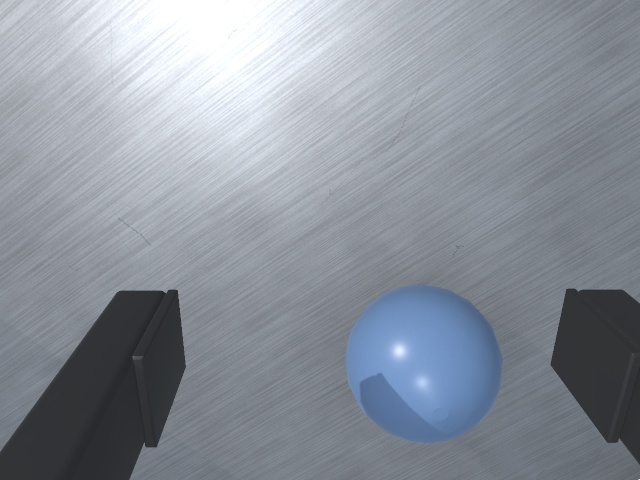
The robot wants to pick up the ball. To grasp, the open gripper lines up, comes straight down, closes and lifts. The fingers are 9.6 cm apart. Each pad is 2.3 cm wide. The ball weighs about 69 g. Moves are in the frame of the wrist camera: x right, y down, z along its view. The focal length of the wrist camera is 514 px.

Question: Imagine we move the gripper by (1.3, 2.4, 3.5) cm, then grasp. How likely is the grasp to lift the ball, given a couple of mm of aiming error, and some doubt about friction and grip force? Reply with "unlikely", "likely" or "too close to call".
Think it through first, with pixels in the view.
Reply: Open fingertips: (251, 385) and (546, 383)
Their height above the table: 6.4 cm
Way in: clear.
Between the pads: nothing. They close 0.4 cm short of it.
Answer: unlikely

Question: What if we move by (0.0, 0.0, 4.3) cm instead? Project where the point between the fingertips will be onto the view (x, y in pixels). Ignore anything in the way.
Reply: (358, 306)

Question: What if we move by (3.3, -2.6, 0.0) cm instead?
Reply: (499, 224)

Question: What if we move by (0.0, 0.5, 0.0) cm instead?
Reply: (371, 348)

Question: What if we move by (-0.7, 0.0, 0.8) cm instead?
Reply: (340, 323)

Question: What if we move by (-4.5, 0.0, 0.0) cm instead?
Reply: (196, 328)

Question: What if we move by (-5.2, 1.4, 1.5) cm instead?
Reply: (184, 367)

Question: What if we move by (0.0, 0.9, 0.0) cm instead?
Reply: (371, 362)
